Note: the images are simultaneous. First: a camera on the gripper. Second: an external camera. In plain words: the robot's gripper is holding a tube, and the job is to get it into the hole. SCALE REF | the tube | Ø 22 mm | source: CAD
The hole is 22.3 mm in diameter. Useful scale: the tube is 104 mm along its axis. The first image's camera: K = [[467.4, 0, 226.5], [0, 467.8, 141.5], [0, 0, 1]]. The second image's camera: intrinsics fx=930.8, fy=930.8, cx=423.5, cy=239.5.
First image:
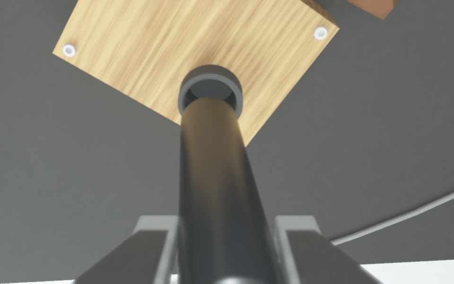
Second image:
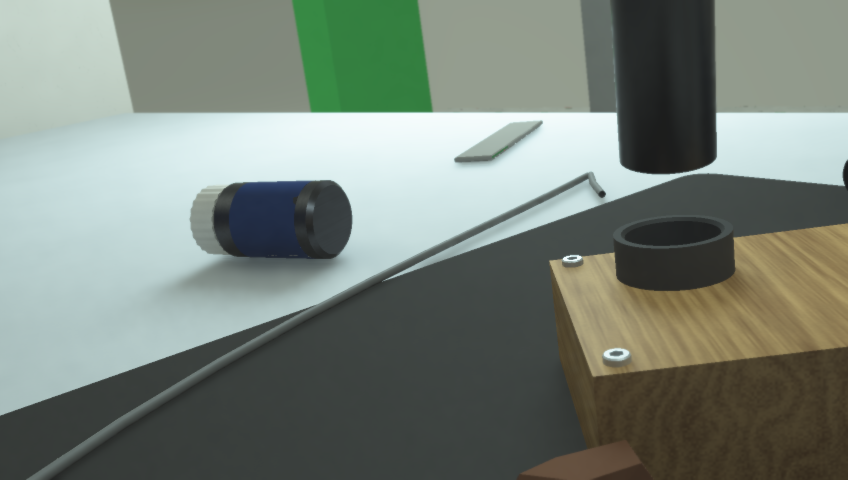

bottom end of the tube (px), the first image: (209, 124)
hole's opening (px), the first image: (210, 104)
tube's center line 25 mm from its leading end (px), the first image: (212, 150)
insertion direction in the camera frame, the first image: [0.00, -0.50, 0.86]
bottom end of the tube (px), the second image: (667, 157)
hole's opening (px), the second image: (672, 230)
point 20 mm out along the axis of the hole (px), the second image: (666, 148)
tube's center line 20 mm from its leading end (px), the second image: (664, 73)
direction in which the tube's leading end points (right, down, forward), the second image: [0.14, 0.91, 0.40]
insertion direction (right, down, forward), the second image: [0.14, 0.95, 0.26]
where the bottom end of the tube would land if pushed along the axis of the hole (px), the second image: (672, 230)
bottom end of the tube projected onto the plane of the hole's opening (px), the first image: (210, 104)
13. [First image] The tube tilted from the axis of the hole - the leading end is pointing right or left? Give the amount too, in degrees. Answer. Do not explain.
4.1° left
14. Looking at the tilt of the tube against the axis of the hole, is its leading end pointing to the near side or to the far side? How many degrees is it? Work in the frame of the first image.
7.1° to the far side
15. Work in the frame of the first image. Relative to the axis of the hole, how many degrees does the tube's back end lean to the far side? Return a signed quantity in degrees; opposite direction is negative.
-7.1
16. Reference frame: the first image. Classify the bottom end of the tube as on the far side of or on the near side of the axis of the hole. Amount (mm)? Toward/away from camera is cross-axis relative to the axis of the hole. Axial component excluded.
0 mm
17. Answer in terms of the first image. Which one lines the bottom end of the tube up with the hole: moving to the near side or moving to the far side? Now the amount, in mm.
0 mm
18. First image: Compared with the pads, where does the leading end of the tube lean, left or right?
left
